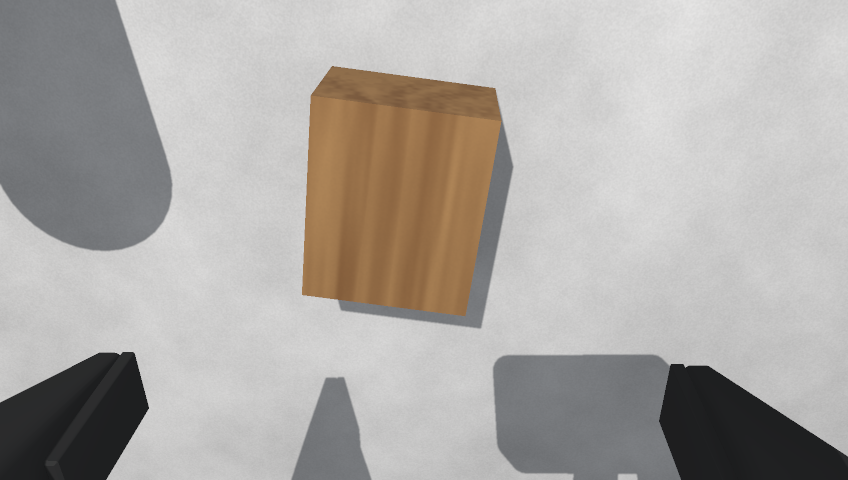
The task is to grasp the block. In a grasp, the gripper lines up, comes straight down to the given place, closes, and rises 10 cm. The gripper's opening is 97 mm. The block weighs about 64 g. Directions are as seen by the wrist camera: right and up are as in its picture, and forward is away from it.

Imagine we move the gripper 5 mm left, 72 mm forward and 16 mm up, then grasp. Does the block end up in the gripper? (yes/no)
no

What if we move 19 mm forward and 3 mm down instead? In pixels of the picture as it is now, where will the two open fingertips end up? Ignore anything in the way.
(179, 374) and (631, 384)

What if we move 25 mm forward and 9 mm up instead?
(189, 316) and (623, 325)

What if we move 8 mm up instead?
(143, 336) and (663, 347)

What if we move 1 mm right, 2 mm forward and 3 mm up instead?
(152, 363) and (664, 374)
